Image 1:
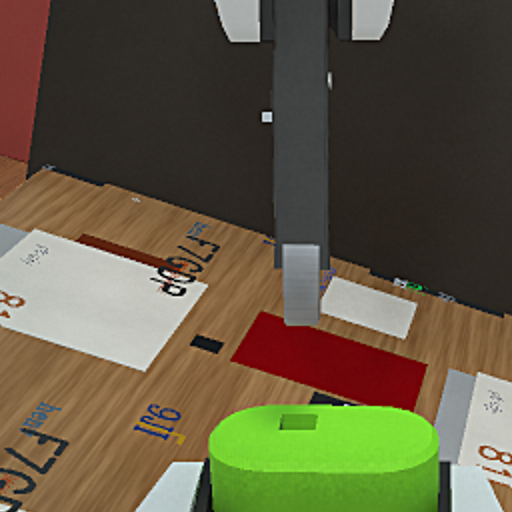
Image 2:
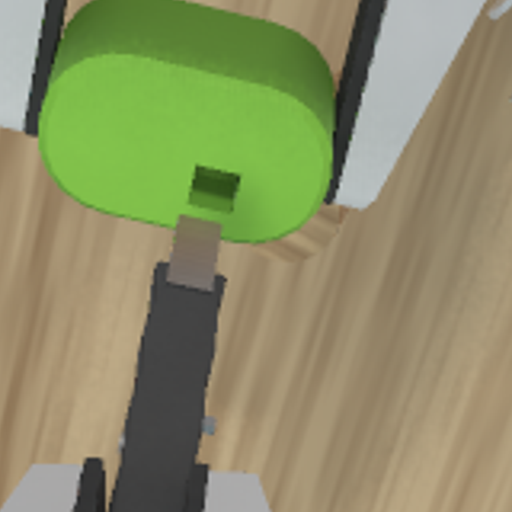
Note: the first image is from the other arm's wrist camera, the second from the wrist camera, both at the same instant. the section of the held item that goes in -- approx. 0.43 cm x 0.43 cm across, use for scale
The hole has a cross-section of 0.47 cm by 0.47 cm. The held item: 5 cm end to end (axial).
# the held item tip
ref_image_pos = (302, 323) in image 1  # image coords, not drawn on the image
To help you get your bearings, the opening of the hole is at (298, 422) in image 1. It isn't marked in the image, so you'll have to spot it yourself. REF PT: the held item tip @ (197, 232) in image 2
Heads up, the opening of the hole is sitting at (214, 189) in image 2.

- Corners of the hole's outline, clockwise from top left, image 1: (282, 414), (318, 414), (315, 430), (278, 429)
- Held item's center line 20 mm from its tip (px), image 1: (301, 156)
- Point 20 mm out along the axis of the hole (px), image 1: (292, 277)
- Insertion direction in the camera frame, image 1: [-0.03, 0.87, 0.50]
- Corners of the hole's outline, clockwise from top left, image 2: (195, 164), (241, 175), (231, 214), (186, 204)
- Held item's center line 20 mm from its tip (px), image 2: (171, 380)
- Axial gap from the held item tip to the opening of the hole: 15.4 mm
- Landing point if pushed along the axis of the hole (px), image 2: (207, 155)
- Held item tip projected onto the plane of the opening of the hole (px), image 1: (307, 434)

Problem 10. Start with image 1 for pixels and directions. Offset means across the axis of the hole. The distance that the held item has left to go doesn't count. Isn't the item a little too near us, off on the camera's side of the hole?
Yes

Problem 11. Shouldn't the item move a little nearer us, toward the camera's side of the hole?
No

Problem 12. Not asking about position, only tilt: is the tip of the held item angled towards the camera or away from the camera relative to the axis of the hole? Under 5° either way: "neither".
Towards

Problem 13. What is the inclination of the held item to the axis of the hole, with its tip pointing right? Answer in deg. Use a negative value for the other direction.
-2

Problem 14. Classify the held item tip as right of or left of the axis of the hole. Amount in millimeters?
1.0 mm right

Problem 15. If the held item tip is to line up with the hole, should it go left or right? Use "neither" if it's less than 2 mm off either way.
neither

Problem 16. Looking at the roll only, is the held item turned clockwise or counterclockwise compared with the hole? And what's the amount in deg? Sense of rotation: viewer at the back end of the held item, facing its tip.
1° counterclockwise

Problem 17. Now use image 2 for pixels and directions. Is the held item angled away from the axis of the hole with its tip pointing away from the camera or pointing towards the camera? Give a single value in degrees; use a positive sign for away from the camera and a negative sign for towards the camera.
-12
